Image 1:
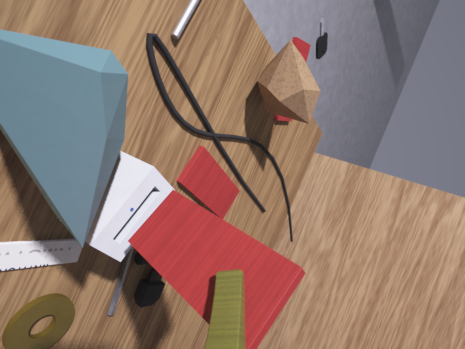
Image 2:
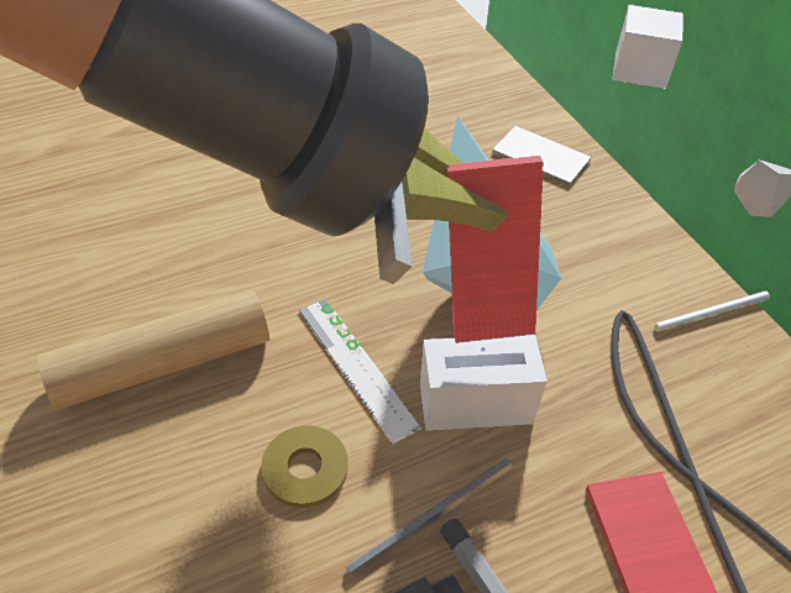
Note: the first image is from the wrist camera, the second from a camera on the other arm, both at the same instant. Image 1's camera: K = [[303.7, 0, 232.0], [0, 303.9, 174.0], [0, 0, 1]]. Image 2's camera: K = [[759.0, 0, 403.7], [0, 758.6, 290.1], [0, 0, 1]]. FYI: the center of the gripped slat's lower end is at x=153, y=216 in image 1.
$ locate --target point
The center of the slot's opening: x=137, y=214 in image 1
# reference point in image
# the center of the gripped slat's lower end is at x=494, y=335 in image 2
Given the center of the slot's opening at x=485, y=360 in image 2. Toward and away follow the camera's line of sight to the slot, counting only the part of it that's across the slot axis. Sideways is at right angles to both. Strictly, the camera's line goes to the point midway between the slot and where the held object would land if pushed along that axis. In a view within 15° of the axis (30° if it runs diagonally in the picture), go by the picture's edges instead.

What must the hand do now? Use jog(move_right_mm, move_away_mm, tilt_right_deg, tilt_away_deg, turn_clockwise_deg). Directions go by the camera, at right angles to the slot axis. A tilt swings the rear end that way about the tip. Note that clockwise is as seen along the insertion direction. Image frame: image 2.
jog(-1.7, -4.1, 8, -8, 0)
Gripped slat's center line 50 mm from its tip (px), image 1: x=213, y=263
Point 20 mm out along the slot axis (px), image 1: x=161, y=229
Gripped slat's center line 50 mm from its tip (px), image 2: x=494, y=240
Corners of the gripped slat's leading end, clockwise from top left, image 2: x=453, y=335, x=533, y=327, x=535, y=335, x=455, y=343
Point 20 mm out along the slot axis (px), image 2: x=490, y=332
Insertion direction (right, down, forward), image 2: [-0.04, 0.66, 0.75]
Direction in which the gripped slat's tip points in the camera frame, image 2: [0.07, 0.77, 0.63]
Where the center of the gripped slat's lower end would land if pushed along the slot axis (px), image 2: x=490, y=353
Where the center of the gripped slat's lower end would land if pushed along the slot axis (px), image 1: x=137, y=207
